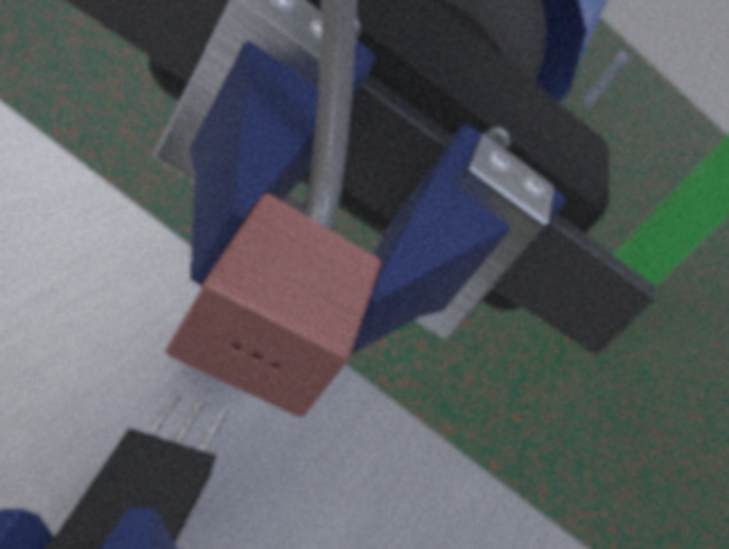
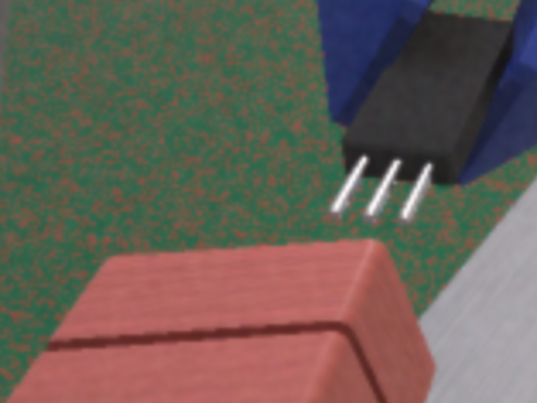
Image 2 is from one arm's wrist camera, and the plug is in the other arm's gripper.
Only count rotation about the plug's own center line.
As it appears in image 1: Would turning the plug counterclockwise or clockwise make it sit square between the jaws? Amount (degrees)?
28.2° counterclockwise
